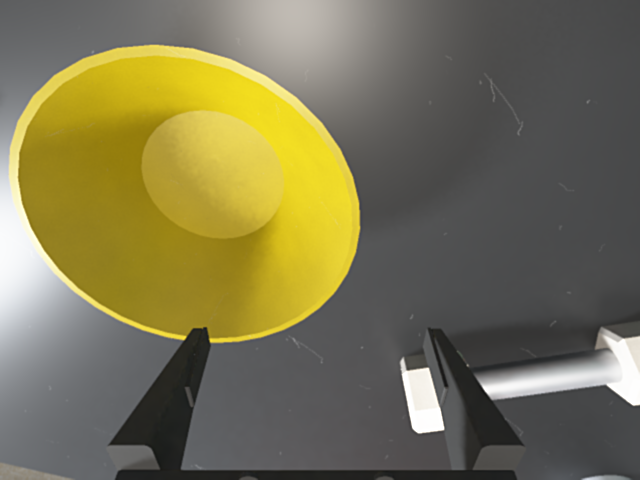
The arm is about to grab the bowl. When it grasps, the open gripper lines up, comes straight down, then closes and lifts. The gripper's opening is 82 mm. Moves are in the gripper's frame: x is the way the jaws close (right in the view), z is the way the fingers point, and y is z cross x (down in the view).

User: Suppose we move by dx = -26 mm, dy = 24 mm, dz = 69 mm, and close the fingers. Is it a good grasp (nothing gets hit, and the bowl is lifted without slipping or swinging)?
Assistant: No.

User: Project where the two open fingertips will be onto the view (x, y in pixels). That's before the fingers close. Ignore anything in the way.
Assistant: (196, 270) and (345, 271)
